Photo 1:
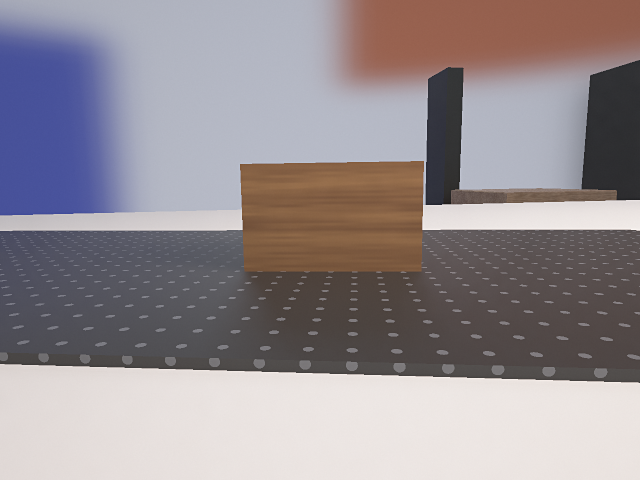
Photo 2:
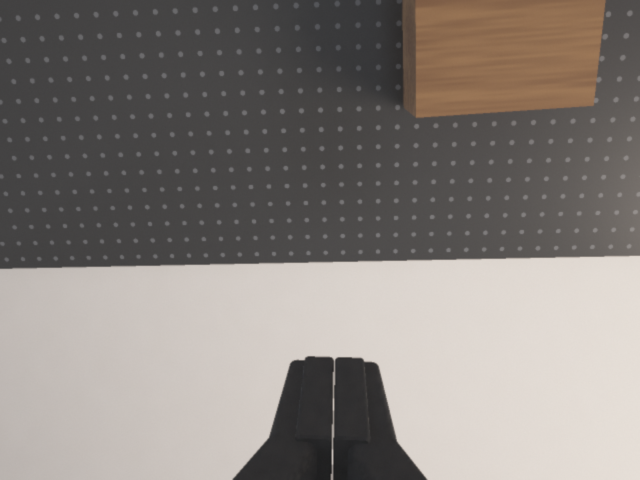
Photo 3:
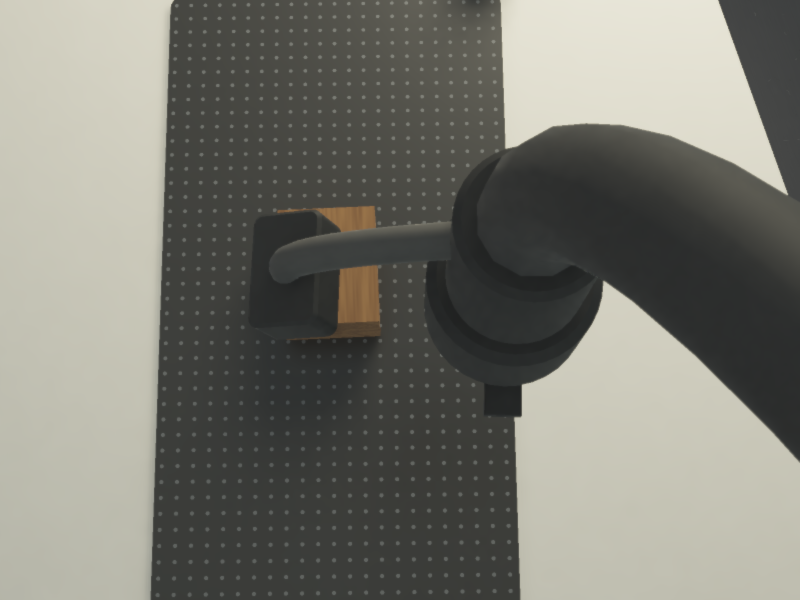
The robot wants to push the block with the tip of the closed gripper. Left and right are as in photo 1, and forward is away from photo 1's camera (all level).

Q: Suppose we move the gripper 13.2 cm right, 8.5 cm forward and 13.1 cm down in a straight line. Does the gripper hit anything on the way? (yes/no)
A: yes
